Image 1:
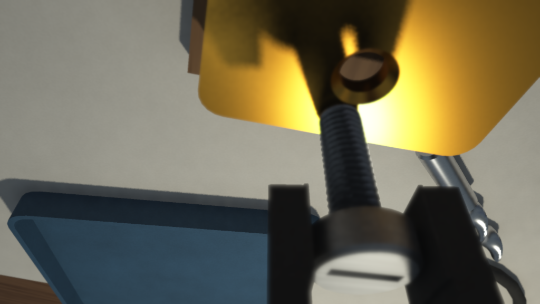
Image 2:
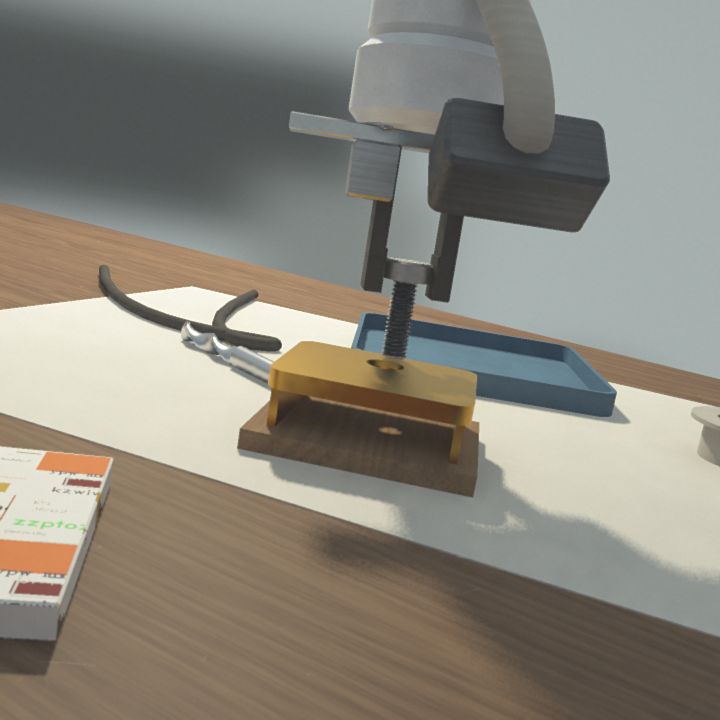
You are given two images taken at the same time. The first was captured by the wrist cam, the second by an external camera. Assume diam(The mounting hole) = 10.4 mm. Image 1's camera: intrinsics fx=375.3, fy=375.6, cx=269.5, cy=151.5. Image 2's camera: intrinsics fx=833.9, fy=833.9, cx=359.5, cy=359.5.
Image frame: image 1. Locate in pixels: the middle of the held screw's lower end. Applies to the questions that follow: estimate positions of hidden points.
x=339, y=119

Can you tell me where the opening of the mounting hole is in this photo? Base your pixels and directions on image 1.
x=365, y=78

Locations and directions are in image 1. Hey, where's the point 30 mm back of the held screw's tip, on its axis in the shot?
x=359, y=236

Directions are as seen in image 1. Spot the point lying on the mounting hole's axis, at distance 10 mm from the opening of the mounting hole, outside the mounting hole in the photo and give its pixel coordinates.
x=373, y=109

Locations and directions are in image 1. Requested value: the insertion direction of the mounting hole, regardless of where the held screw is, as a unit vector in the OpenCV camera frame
[0.01, -0.73, 0.69]

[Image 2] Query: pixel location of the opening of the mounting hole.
x=385, y=364

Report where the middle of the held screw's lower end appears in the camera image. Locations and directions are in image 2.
x=393, y=356

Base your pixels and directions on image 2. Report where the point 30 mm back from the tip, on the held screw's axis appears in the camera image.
x=406, y=279

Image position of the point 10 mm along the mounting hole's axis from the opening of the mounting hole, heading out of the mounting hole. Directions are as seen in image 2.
x=389, y=338

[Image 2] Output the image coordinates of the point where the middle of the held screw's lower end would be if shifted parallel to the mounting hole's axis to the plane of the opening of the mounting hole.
x=393, y=359

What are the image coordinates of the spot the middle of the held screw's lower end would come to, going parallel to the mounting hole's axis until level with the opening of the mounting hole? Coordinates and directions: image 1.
x=338, y=115

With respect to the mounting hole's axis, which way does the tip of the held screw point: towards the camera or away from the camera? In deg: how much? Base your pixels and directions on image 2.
towards, 3°

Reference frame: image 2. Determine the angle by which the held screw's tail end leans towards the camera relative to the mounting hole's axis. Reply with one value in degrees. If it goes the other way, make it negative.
-3

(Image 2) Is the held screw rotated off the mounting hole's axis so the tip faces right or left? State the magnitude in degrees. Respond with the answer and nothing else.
right, 1°

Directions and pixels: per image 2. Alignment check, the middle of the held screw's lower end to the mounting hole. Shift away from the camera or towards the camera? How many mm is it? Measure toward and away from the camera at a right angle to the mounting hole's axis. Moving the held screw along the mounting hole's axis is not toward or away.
towards, 10.9 mm

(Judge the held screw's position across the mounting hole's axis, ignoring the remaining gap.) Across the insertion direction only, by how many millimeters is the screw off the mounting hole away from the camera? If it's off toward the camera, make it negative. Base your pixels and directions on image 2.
+10.9 mm
